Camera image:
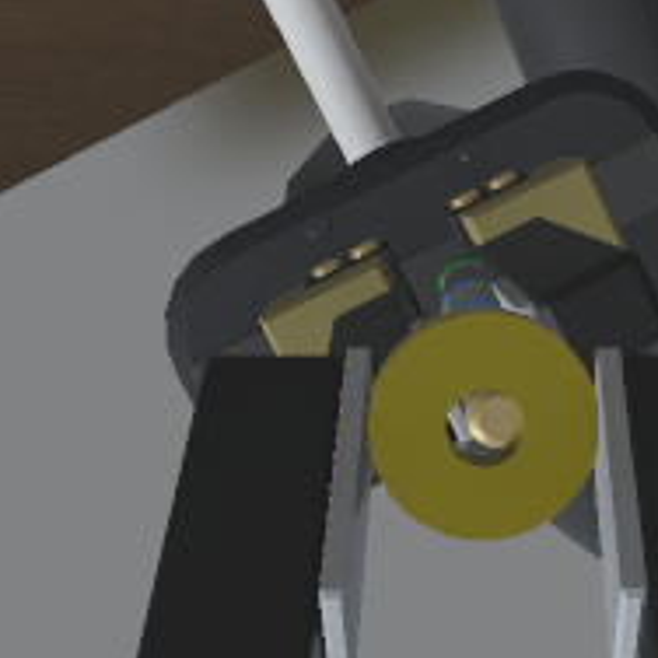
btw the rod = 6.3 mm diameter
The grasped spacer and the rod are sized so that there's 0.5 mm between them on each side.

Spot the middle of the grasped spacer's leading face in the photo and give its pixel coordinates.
(481, 417)
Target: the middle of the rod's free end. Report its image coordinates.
(499, 418)
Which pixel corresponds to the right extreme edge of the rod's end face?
(522, 418)
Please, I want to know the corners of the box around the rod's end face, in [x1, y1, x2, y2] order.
[477, 396, 522, 440]
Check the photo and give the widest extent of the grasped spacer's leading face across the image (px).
224
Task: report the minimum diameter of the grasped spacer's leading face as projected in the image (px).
217
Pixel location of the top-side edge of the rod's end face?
(499, 396)
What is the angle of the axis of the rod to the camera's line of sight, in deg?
13
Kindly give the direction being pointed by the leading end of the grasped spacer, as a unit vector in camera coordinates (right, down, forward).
[-0.08, -0.15, 0.99]
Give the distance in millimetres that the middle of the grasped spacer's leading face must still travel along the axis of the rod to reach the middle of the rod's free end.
Hard to tell when looking along the axis: probably 0 to 11 mm. A look from the side would help.
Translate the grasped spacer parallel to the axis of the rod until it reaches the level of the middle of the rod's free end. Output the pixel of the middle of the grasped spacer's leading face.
(481, 416)
